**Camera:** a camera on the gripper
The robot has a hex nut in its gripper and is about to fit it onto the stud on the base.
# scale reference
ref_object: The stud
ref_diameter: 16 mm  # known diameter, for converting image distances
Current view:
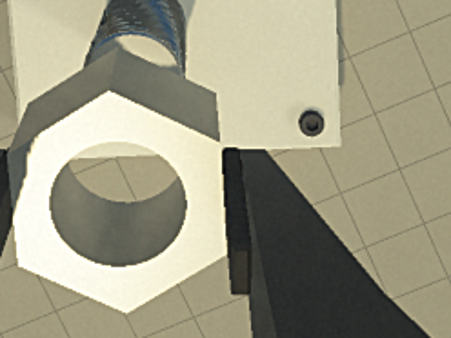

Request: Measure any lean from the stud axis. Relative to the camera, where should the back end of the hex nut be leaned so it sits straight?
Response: Toward the camera
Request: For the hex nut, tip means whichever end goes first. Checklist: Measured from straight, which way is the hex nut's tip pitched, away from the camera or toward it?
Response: The tip is pitched 2.4° toward the camera.
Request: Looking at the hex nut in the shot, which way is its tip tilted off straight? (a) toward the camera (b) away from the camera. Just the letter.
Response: a
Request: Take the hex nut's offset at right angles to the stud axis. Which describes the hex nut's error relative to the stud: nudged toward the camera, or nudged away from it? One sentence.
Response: It's nudged away from the camera.
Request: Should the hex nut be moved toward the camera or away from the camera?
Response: toward the camera
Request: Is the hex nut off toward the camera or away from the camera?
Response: away from the camera
